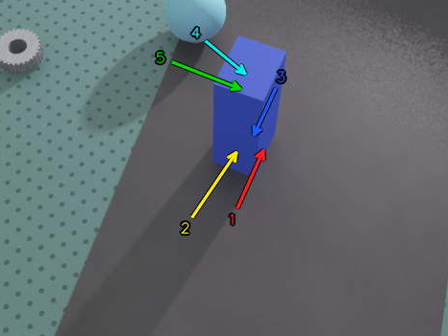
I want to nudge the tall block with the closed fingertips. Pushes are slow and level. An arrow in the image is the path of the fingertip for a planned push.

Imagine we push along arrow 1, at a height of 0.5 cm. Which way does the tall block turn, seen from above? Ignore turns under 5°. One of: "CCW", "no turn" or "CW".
CCW
